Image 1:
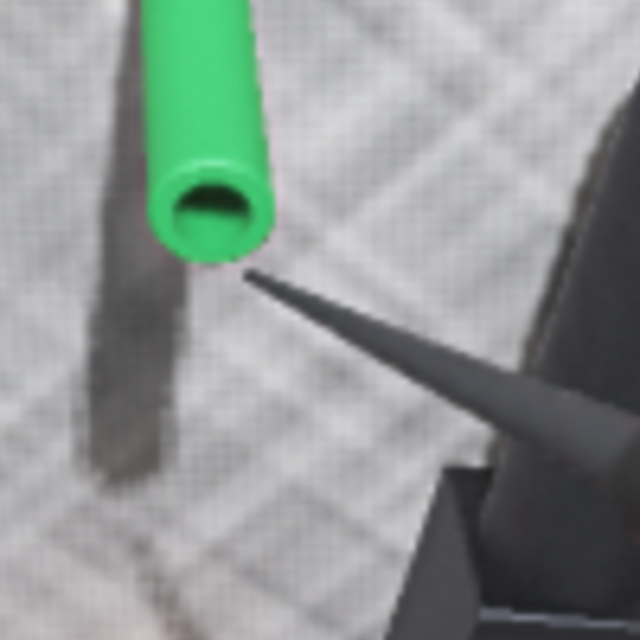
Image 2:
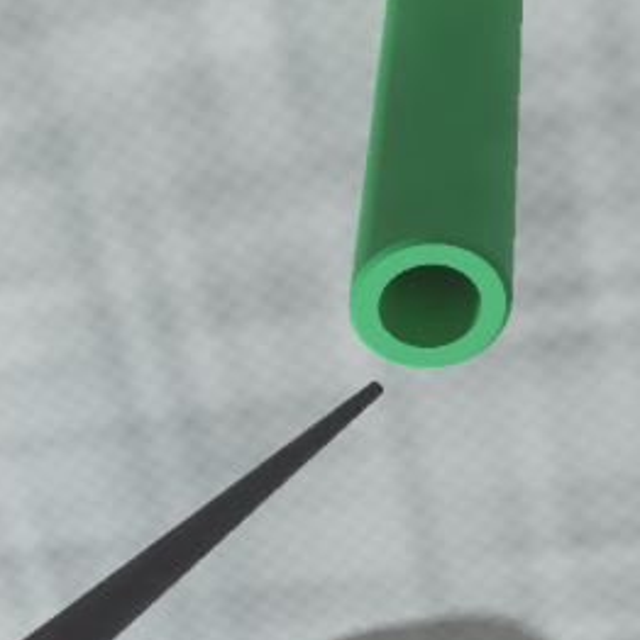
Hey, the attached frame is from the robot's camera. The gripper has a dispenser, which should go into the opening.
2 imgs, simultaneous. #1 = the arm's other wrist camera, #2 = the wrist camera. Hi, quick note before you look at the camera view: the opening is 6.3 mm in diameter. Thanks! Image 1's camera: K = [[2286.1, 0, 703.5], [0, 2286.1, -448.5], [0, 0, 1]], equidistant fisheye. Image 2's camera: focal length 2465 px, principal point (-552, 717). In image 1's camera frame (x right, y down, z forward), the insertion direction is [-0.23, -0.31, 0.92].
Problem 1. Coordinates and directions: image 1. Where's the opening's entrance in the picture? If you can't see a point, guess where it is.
(212, 215)
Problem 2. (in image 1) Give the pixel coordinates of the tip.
(249, 275)
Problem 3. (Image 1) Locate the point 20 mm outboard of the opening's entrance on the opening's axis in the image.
(226, 373)
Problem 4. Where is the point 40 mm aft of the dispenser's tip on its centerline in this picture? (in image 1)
(552, 422)
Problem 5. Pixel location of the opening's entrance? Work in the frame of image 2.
(429, 306)
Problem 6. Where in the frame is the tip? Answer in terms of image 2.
(376, 388)
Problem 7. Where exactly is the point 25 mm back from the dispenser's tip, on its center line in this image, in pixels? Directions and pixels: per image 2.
(124, 595)
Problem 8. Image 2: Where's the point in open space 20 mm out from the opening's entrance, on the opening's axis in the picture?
(415, 477)
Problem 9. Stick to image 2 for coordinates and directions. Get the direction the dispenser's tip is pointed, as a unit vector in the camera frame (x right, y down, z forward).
[0.74, -0.54, 0.39]
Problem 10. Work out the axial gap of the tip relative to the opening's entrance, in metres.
0.010 m
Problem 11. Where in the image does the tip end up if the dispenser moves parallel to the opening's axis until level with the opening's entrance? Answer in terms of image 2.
(385, 305)
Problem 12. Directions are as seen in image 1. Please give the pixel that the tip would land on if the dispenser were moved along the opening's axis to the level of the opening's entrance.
(241, 199)
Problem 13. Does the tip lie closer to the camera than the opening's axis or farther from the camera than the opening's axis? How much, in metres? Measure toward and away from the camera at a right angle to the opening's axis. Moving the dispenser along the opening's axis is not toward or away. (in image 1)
Closer, 0.001 m
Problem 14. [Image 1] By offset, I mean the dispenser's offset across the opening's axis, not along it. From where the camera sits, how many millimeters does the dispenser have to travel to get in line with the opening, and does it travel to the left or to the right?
2 mm, to the left
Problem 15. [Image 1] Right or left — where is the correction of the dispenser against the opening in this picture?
Left
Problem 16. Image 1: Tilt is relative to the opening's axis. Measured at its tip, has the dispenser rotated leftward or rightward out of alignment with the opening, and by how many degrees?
Leftward, 25°
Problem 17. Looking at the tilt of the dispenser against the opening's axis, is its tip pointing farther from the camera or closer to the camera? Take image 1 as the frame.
Farther
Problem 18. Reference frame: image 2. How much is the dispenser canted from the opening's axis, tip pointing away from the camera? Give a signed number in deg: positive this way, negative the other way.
-4
